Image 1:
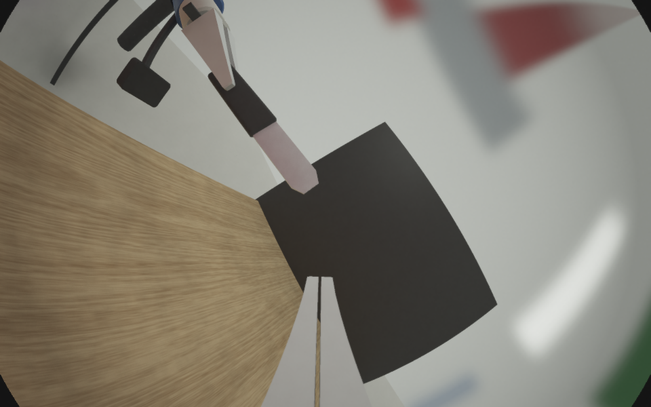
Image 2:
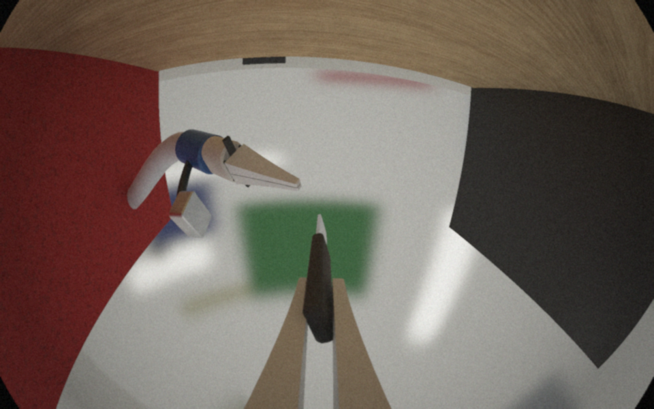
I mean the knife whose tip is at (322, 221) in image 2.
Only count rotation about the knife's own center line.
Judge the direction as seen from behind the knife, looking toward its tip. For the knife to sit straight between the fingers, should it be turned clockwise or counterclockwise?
Clockwise
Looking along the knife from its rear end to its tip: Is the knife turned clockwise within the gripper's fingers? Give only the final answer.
No
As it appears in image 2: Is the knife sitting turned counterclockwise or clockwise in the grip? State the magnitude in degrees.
Counterclockwise, 18°
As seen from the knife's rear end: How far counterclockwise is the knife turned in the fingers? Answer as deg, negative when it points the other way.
+18
